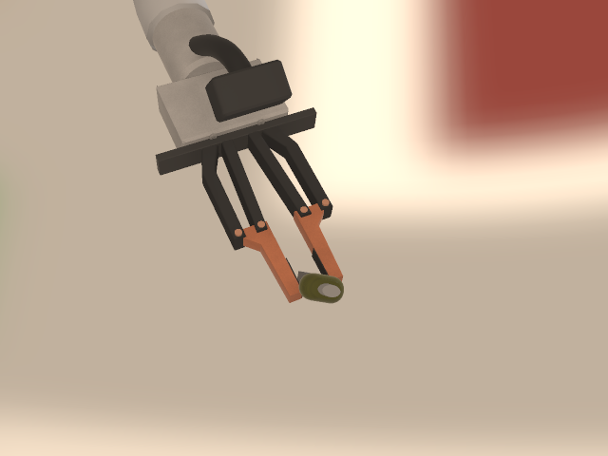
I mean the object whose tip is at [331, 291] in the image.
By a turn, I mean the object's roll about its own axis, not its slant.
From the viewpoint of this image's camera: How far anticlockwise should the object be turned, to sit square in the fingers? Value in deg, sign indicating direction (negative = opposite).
29
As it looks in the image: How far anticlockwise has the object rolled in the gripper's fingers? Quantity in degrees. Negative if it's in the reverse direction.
-29
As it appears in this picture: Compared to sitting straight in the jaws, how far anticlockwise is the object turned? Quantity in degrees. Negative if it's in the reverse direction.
-29
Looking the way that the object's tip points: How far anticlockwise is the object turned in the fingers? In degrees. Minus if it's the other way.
29
